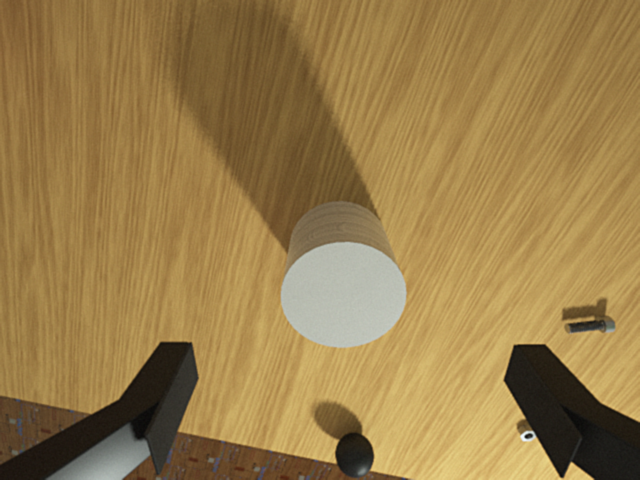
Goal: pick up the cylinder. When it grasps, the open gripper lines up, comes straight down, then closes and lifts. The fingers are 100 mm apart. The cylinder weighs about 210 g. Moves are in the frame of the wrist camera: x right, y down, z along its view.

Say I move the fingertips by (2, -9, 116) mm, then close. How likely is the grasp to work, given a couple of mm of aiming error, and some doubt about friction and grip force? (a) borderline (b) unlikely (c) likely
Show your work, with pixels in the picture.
Open fingertips: (261, 285) and (417, 286)
Their height above the table: 33 mm
Way in: clear.
The fingers overlap it by 31 mm from their tips.
Width at the pads: 68 mm
Once gripped, the pads press on it about 5° from head-on.
Weight: about 210 g
Center of mass: (340, 269), 11 mm horizontally from the middle of where it's gripped
The pads can hold that.
Answer: c
